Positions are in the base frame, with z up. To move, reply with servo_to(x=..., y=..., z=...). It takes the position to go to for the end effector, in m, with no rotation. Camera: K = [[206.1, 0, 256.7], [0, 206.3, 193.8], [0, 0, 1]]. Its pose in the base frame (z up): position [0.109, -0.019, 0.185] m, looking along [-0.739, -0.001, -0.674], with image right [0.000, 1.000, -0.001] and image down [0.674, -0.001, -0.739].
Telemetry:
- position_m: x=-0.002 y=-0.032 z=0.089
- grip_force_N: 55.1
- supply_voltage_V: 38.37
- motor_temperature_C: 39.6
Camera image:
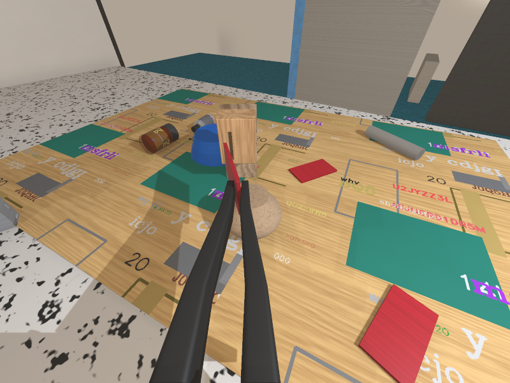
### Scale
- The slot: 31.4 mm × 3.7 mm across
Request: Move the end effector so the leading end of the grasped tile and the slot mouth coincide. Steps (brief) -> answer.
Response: Now at x=-0.002 y=-0.032 z=0.089
Move by x=-0.028 y=0.001 z=-0.004
x: -0.002 - 0.028 = -0.030
y: -0.032 + 0.001 = -0.031
z: 0.089 - 0.004 = 0.085
Answer: servo_to(x=-0.030, y=-0.031, z=0.085)
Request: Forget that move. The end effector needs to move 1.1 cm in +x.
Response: servo_to(x=0.009, y=-0.032, z=0.089)
